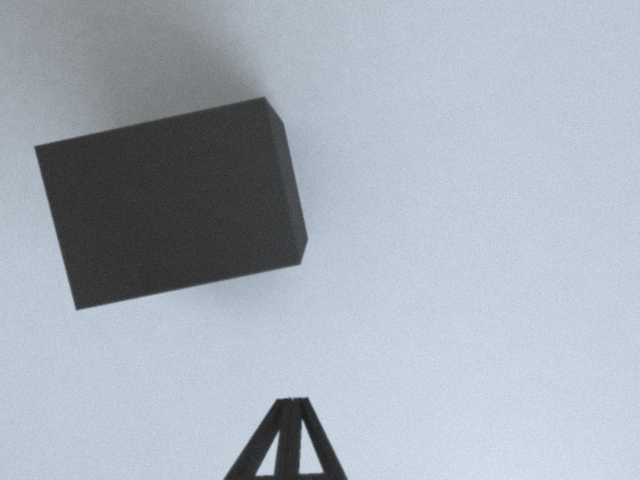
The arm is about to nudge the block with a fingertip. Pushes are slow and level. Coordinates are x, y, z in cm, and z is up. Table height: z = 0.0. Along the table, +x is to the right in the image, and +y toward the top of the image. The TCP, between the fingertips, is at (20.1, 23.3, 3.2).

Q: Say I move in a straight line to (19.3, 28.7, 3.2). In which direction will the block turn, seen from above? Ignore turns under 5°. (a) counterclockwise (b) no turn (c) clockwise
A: a
